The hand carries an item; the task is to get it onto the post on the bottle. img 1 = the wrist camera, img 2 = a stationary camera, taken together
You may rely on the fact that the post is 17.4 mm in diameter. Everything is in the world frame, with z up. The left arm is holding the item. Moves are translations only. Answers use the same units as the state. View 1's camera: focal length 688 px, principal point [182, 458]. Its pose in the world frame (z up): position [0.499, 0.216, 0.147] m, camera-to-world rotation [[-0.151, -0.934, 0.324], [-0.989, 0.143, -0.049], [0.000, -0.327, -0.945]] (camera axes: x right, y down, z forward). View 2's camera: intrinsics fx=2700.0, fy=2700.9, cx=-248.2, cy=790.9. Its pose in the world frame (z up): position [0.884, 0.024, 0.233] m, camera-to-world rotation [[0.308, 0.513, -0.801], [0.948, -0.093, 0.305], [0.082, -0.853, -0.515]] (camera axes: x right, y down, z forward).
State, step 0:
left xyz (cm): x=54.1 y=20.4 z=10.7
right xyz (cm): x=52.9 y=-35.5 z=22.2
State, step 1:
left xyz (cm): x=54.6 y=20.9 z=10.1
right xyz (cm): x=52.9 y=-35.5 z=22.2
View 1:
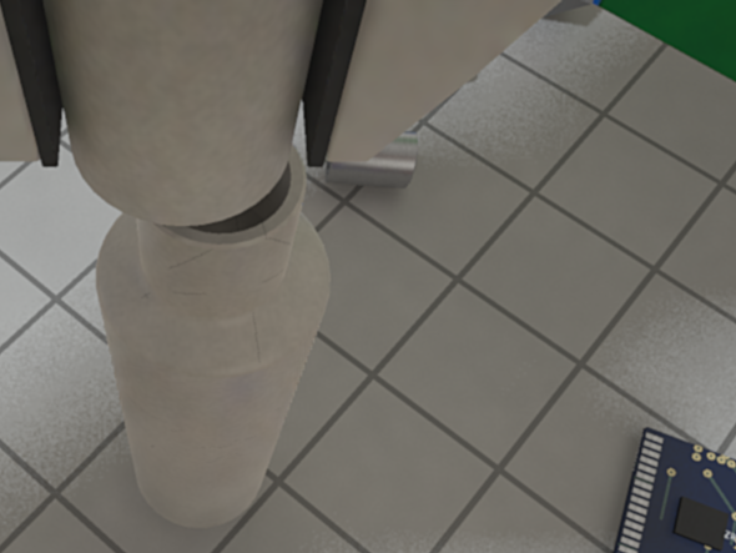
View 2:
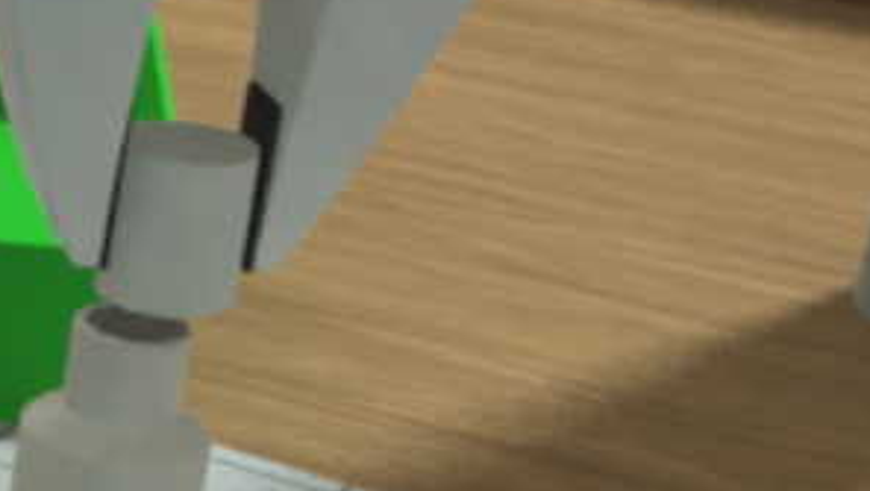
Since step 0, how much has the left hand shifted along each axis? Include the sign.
x=0.5 y=0.5 z=-0.6
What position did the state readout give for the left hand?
x=54.6 y=20.9 z=10.1
